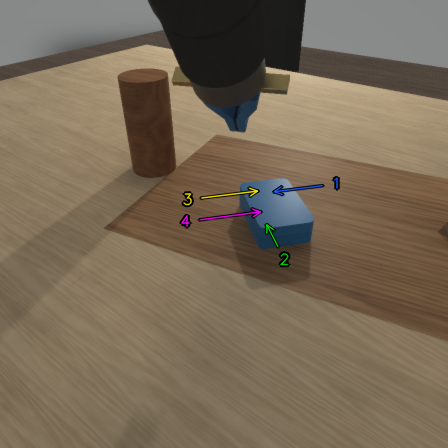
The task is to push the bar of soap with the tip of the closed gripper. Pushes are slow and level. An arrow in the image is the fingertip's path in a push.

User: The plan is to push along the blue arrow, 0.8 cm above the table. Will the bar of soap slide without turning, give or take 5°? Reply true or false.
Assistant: false
